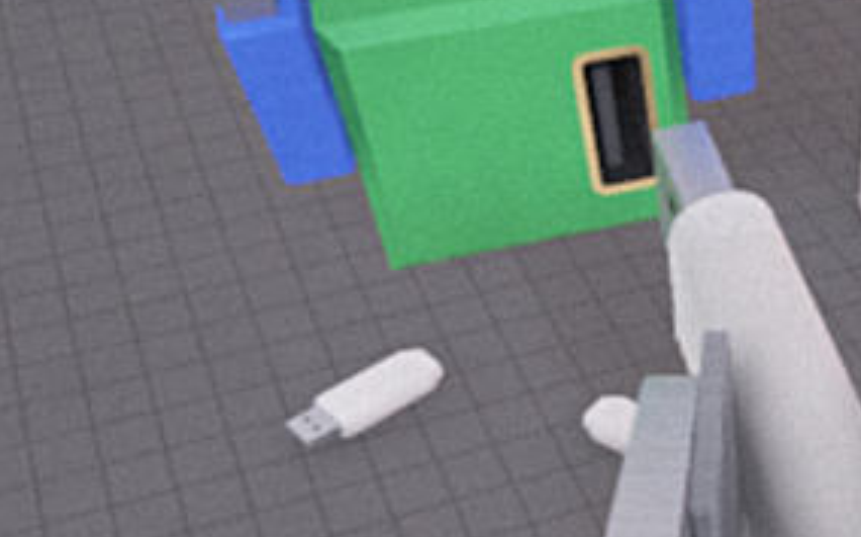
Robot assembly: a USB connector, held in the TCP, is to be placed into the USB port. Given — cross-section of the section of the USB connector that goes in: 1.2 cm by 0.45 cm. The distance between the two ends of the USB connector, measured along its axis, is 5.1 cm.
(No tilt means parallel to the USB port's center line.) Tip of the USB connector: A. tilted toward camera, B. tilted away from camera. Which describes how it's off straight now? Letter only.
A
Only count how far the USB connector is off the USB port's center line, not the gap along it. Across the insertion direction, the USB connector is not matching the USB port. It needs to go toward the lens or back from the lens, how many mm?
Toward the lens, 3.2 mm.
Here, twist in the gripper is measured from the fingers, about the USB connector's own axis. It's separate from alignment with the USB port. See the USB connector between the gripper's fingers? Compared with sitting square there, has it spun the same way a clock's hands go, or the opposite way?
It has spun the same way as a clock's hands, by 2°.
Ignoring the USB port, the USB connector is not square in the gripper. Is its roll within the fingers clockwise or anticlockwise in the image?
Clockwise
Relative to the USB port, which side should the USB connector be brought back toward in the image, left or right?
Left
